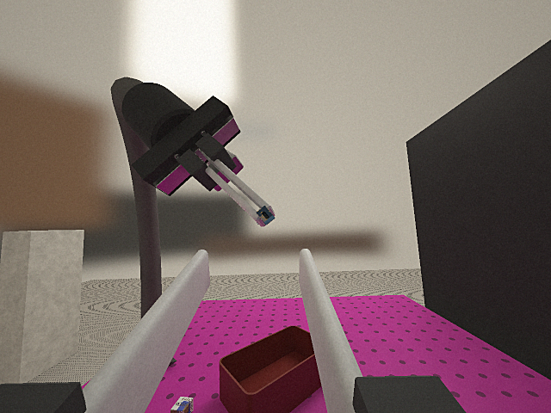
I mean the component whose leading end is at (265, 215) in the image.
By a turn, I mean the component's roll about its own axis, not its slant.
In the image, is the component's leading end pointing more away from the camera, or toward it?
Toward
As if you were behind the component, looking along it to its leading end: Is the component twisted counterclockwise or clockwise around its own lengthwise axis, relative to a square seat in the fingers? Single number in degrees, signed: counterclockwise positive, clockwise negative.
6.5
